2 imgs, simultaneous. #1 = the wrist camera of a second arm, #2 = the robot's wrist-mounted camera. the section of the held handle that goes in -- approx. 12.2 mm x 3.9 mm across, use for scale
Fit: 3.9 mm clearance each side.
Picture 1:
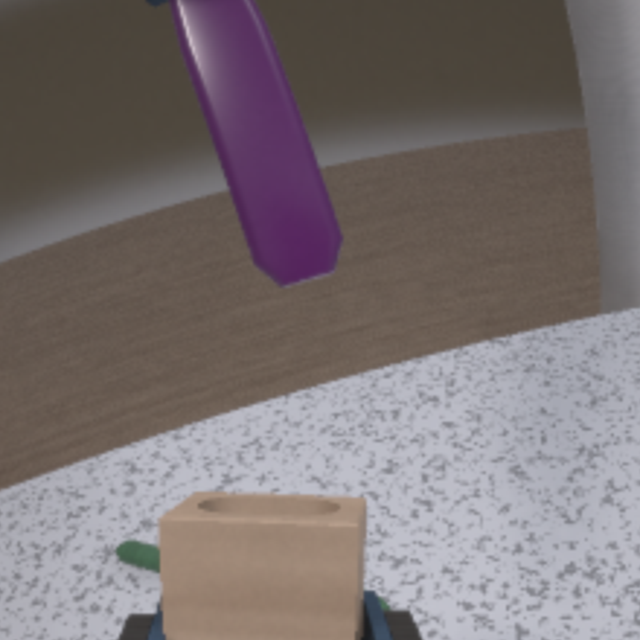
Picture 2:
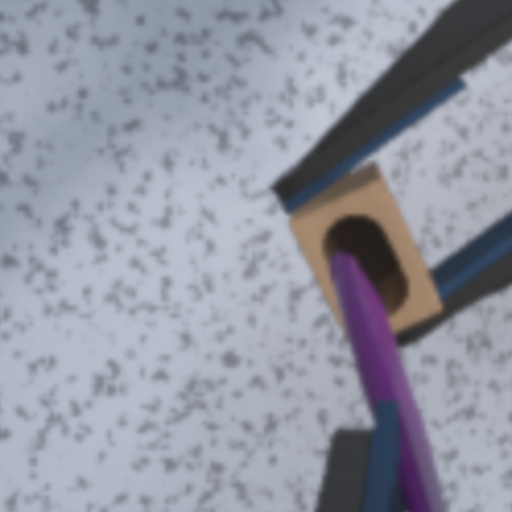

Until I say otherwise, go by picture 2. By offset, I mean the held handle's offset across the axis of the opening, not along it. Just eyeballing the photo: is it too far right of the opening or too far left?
It's too far left.
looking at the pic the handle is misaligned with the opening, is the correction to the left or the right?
to the right
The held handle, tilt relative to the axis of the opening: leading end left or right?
Left
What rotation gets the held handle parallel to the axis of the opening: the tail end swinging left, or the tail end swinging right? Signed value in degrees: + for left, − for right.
7.6
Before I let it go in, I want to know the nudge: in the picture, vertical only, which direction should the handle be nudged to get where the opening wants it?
Down
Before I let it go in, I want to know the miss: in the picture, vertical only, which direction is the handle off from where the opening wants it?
Up
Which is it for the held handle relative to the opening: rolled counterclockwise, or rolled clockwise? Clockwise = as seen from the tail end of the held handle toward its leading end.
Counterclockwise
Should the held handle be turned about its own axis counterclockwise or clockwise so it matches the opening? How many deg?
Clockwise, 4.9°
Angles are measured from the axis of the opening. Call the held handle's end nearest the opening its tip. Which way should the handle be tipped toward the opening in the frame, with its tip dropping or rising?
dropping
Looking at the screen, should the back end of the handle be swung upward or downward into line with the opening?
upward
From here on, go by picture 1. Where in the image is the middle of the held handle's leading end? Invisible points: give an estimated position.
(307, 279)
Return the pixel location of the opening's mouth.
(268, 505)
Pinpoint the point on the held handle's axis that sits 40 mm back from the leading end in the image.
(217, 22)
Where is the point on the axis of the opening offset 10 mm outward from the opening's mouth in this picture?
(268, 433)
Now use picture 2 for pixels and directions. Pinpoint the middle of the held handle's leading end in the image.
(352, 274)
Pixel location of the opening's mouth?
(365, 267)
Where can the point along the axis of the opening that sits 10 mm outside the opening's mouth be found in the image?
(366, 278)
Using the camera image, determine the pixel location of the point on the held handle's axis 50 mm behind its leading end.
(415, 476)
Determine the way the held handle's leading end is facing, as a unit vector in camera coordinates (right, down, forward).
[-0.21, -0.58, 0.78]
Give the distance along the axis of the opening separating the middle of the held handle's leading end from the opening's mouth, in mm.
31 mm
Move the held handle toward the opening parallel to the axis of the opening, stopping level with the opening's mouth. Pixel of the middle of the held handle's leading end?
(352, 241)
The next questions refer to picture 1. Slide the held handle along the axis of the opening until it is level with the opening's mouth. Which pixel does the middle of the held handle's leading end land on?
(306, 506)
